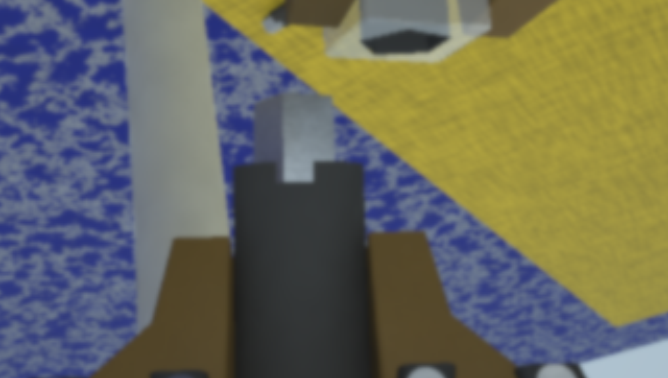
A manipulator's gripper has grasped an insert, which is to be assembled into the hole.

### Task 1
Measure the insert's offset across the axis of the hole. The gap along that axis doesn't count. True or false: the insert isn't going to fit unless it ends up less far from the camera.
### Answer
True
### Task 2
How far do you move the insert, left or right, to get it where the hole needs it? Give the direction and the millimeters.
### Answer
15.7 mm right
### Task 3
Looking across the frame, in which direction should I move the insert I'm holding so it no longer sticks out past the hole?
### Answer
To the right.
